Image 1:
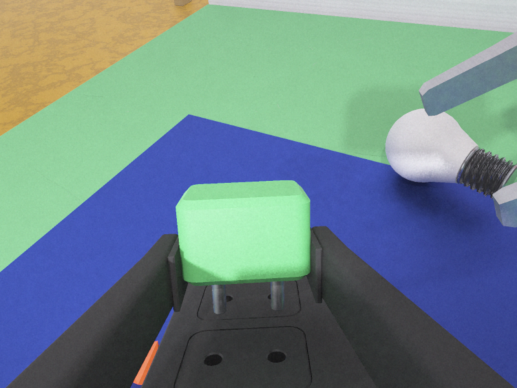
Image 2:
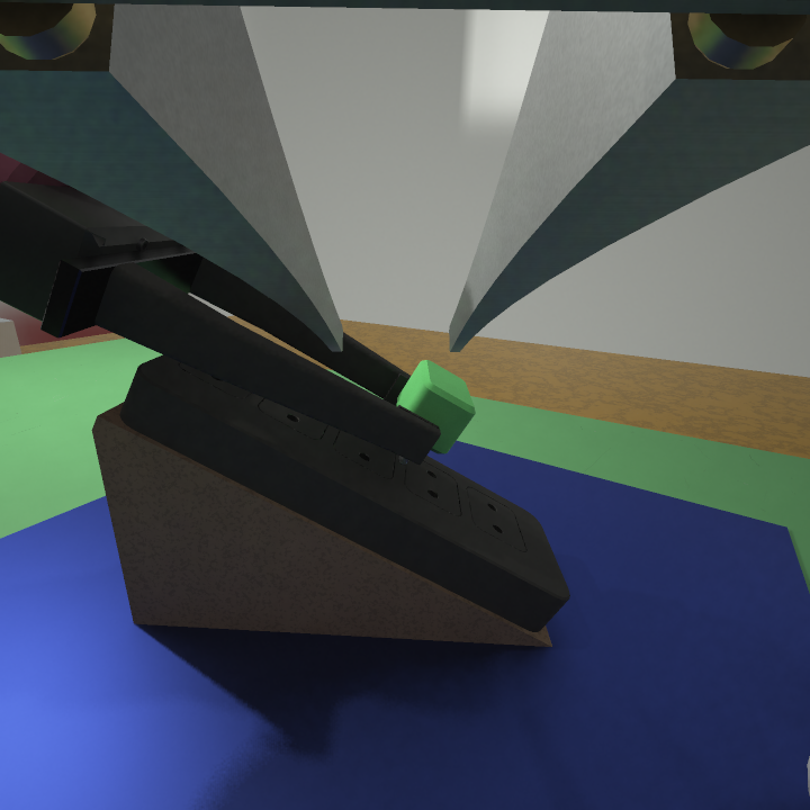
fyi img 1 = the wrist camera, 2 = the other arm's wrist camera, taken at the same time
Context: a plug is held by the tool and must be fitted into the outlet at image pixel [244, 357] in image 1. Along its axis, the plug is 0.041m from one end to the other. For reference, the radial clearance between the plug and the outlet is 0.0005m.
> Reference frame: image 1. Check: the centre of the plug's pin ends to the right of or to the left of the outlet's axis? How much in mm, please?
2.6 mm right
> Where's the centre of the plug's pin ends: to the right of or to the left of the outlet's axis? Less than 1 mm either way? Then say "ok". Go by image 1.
Right
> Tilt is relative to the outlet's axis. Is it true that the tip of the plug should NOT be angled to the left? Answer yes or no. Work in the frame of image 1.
yes
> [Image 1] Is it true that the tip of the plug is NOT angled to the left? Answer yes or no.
no
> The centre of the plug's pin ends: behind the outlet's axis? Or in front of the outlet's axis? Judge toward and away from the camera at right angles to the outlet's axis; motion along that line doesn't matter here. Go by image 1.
Behind
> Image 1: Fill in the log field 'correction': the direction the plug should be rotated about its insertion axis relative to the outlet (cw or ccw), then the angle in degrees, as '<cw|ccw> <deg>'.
cw 3
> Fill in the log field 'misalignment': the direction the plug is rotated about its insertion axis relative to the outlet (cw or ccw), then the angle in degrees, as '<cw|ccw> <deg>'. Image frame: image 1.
ccw 3
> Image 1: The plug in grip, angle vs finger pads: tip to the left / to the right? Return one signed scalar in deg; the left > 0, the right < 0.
0
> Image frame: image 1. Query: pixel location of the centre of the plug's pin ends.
x=249, y=310
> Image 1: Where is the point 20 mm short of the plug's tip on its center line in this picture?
x=246, y=253
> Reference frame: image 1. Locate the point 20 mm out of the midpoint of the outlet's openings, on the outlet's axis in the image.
x=239, y=297
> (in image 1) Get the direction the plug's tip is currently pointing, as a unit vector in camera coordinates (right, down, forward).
[0.04, 0.97, 0.25]
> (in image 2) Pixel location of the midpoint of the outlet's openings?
x=367, y=447
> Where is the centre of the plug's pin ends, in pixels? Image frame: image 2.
x=401, y=452
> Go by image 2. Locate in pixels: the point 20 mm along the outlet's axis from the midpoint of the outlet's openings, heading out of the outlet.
x=388, y=413
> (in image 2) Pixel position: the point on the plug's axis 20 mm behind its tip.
x=424, y=418
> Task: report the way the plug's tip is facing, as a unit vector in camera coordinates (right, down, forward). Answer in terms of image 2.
[-0.51, 0.79, 0.33]
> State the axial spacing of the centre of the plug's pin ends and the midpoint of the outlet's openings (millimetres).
6.9
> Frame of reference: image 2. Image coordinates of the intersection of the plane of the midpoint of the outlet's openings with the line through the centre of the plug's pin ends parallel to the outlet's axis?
x=394, y=463
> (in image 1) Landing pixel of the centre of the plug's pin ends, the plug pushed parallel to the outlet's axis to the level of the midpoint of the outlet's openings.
x=250, y=328
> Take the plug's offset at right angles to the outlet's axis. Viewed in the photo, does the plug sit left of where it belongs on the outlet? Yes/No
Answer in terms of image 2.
No
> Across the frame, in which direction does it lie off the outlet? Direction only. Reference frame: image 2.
right
